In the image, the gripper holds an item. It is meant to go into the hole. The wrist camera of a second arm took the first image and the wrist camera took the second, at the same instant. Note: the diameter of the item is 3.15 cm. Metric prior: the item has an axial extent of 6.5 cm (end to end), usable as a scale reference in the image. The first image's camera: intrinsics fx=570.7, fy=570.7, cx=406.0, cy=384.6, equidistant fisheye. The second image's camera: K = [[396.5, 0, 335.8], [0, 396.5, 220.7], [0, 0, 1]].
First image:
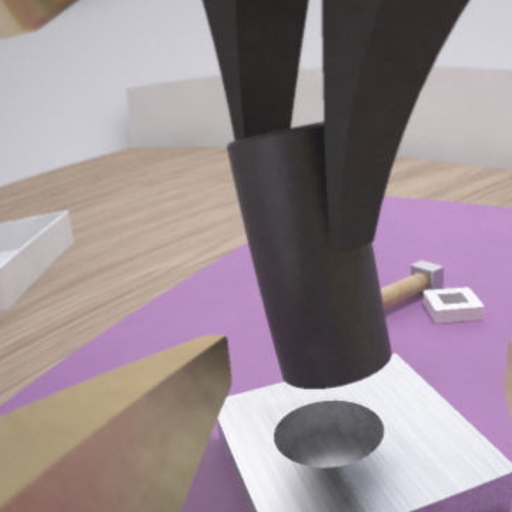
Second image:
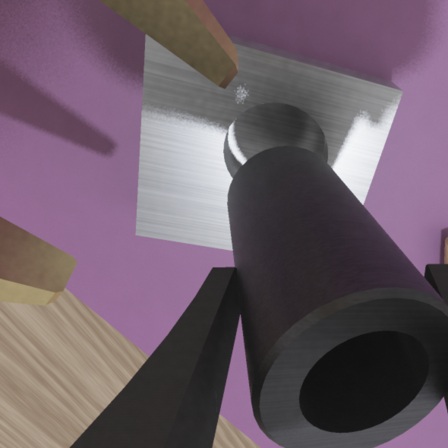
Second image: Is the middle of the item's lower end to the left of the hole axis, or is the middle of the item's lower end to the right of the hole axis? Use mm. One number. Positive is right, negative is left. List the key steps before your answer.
Leading end at (285,201), hole at (276,155)
Gap along the axis ≈ 19.6 mm
Pushed straight in, it lands at (285,173)
Its miss has a component of 8.6 px right
Scale that way ≈ 3.19 px/mm
Offset = 8.6 / 3.19 = 2.7 mm
Answer: 2.7
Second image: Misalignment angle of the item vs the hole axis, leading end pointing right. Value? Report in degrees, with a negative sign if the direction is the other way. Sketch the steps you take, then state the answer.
Leading end at (285,201)
50 mm back along its center line: (336,317)
If it were straight, that would be at (287,335)
The difference has a component of 48.5 px right
At about 5.85 px/mm, that's 48.5 / 5.85 = 8.3 mm
Its rear end leans asin(8.3 / 50) = 10° that way, so its leading end points left
Answer: -10
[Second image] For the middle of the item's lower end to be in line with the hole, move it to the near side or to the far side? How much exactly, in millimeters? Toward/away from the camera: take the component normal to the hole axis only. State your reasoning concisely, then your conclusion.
The second image: leading end at (285,201), hole at (276,155)
The first image: leading end at (336,362), hole at (328,431)
Let g be the gap along the axis, d the offset away from the second image's camera, and s the offset to the right in the second image
s ≈ 2.7 mm
In the second image it looks 12.5 mm out along the axis: 0.36 g + 0.93 d - 0.03 s = 12.5
In the first image it looks 18.9 mm out along the axis: 0.8 g + 0.3 d + 0.51 s = 18.9
Solving: g = 19.7 mm, d = 5.9 mm
Answer: Near side, 5.9 mm
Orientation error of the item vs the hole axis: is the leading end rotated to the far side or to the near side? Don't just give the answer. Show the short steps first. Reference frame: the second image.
Leading end at (285,201)
50 mm back along its center line: (336,317)
If it were straight, that would be at (287,335)
The difference has a component of 14.1 px to the near side
At about 4.3 px/mm, that's 14.1 / 4.3 = 3.3 mm
Its rear end leans asin(3.3 / 50) = 4° that way, so its leading end points to the far side
Answer: Far side
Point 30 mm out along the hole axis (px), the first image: (321,339)
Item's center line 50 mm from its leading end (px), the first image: (298,185)
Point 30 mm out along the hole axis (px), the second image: (275,198)
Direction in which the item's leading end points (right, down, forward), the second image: [-0.28, -0.44, 0.85]
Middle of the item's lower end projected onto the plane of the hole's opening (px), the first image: (340,419)
